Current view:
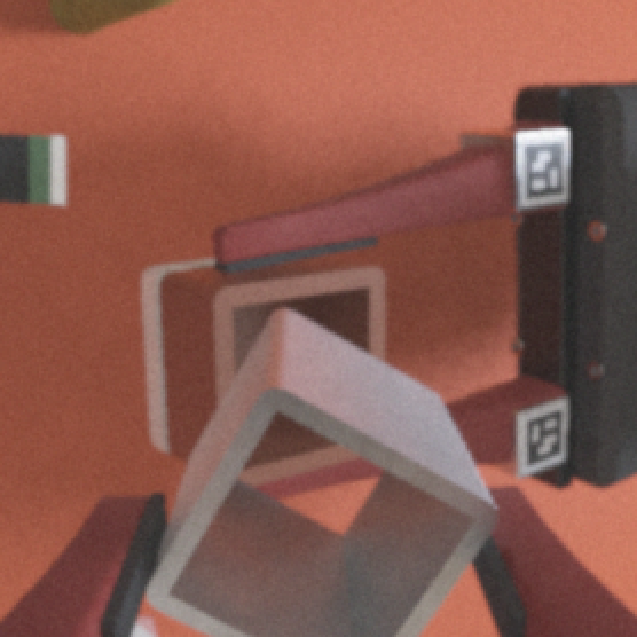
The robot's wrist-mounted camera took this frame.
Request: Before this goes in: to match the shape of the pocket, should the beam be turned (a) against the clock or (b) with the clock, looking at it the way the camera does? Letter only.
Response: a
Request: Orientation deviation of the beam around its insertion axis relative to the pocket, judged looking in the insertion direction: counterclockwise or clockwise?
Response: clockwise
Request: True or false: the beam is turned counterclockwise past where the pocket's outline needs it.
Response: False
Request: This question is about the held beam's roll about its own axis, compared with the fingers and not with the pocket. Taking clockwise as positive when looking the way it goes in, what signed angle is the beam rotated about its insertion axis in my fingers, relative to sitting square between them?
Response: 31°
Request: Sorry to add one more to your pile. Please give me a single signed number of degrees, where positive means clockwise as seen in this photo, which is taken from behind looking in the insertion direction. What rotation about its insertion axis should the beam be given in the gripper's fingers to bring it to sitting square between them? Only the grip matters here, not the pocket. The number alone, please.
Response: -31
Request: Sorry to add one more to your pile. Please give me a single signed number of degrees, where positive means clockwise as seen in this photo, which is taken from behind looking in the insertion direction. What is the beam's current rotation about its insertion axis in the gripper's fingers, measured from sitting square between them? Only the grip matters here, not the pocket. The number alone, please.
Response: 31
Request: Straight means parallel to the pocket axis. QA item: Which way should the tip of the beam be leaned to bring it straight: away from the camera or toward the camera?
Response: The tip should be leaned 32° toward the camera.
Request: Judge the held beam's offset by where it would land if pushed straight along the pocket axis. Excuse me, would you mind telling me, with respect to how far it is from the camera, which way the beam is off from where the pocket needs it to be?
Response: Too near the camera
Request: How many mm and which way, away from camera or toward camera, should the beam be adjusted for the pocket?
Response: 14.9 mm away from the camera.
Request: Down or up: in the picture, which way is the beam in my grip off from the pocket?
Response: down
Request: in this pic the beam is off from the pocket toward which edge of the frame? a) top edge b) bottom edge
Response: b
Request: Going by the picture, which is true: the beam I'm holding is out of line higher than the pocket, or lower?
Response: lower
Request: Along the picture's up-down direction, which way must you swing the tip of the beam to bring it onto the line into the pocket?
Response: Downward
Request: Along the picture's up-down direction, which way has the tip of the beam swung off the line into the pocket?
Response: Upward
